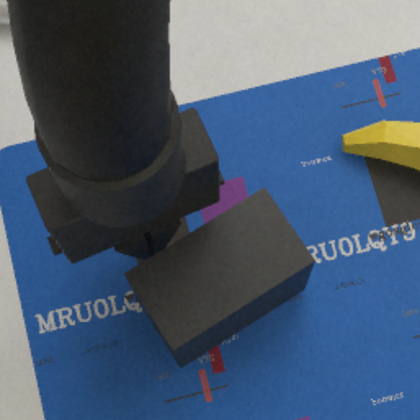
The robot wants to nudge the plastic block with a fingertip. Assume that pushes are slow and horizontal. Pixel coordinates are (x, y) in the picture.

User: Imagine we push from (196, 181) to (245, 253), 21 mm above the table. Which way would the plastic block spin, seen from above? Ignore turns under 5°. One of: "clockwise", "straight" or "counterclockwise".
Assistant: clockwise
